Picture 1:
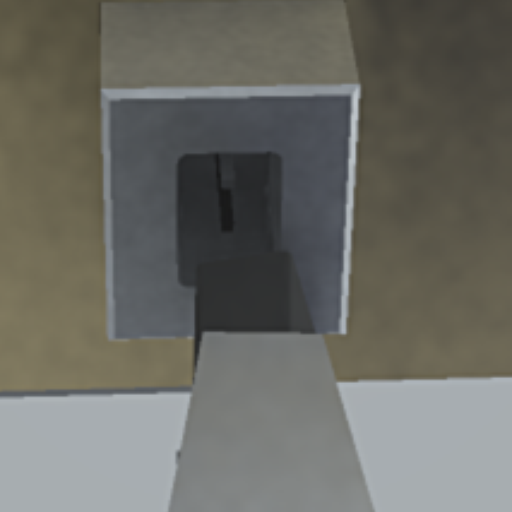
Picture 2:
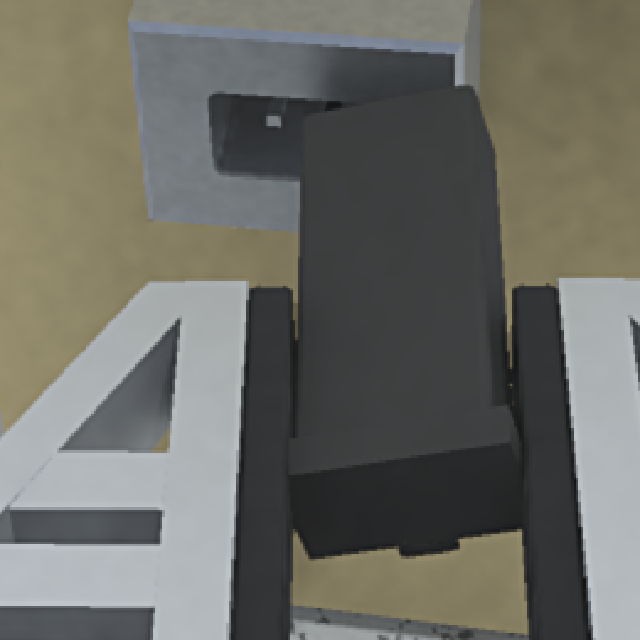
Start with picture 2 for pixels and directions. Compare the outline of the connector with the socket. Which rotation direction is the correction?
Clockwise
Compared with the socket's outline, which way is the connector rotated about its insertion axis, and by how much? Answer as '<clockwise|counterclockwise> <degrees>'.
counterclockwise 14
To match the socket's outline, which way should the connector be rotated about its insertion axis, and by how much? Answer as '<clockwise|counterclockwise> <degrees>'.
clockwise 14
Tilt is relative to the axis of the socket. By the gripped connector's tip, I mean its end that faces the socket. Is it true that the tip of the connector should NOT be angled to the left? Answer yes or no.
yes
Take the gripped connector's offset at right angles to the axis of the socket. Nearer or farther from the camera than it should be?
nearer
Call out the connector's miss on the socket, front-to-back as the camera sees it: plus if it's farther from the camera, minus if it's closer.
-2.8 mm
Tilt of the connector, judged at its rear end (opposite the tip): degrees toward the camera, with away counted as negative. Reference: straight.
-2°
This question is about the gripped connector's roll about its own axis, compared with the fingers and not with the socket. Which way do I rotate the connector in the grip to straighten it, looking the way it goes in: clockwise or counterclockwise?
clockwise
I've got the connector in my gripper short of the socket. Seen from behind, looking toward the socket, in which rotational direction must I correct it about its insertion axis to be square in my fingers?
Clockwise
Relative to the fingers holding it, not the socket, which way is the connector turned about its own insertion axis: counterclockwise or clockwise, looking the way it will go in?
Counterclockwise
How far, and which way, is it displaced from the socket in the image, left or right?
5.1 mm right
